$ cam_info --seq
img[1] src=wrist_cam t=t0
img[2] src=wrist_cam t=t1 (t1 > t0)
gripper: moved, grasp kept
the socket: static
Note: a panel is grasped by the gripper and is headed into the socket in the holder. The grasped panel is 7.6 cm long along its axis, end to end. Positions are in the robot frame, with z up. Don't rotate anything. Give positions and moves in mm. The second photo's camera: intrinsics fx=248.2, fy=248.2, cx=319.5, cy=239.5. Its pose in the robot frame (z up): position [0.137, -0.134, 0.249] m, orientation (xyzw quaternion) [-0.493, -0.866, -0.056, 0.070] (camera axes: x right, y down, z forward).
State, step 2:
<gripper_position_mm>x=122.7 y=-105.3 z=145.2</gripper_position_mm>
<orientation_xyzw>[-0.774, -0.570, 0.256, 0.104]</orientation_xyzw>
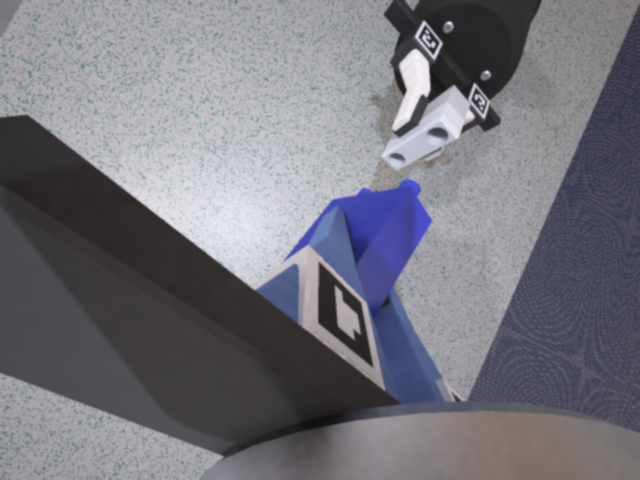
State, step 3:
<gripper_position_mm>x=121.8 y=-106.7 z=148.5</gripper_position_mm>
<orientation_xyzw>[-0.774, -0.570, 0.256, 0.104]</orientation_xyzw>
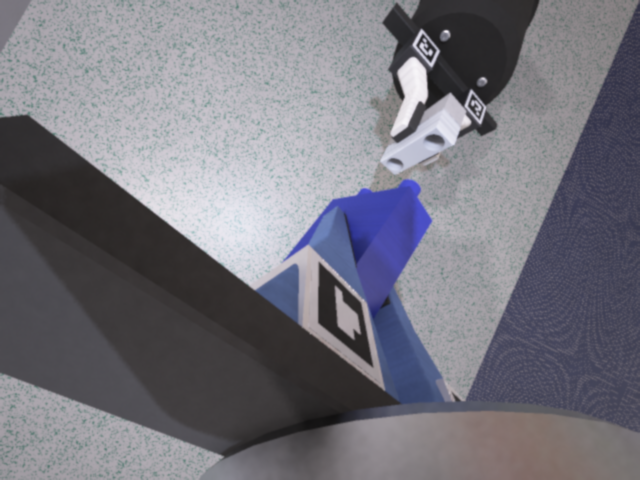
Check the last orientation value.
[-0.774, -0.570, 0.256, 0.104]
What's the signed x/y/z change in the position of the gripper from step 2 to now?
x=-0.9 y=-1.4 z=3.3
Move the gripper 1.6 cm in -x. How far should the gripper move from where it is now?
x=-16.0 y=0.0 z=0.0
